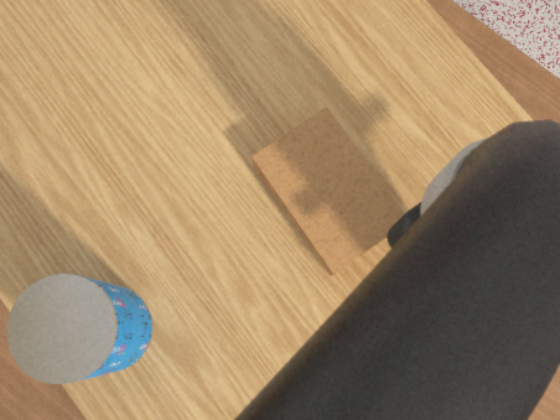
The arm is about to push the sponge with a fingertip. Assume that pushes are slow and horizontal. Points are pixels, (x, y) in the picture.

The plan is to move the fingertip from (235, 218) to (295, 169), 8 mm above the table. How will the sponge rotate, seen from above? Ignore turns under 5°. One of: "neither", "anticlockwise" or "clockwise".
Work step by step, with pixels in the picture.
In the picture, it goes mostly right.
The center of mass is at (328, 192).
The push's line passes above the center of mass.
Pushing right, above the center of mass, turns it clockwise.
Answer: clockwise
